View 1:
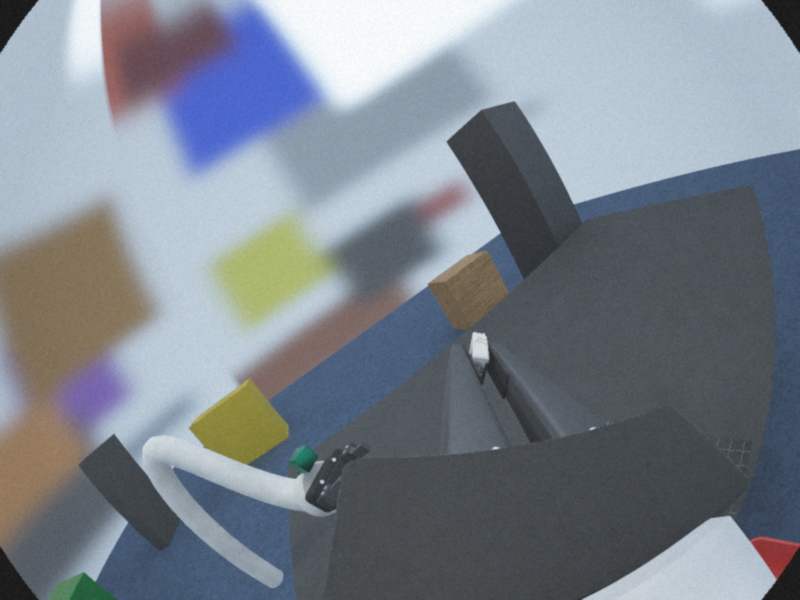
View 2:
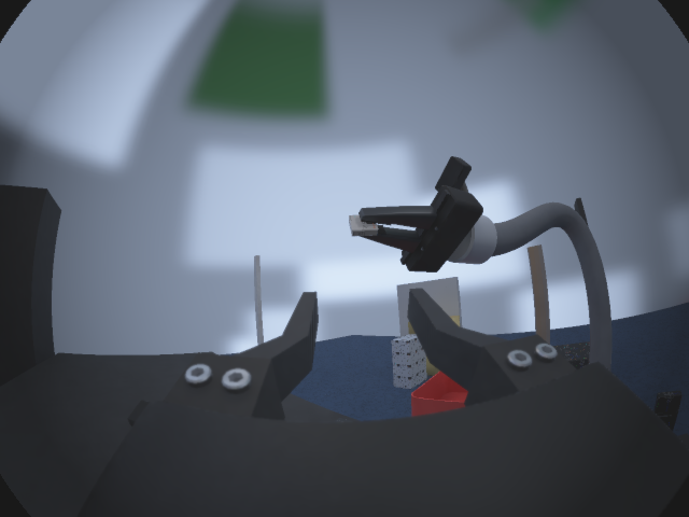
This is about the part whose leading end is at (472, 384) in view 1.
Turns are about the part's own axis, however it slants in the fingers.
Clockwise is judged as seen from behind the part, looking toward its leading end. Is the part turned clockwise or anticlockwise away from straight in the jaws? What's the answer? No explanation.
clockwise
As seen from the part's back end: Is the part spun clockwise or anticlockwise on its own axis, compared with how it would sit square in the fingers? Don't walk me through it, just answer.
clockwise
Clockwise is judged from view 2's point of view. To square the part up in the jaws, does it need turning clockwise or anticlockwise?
clockwise
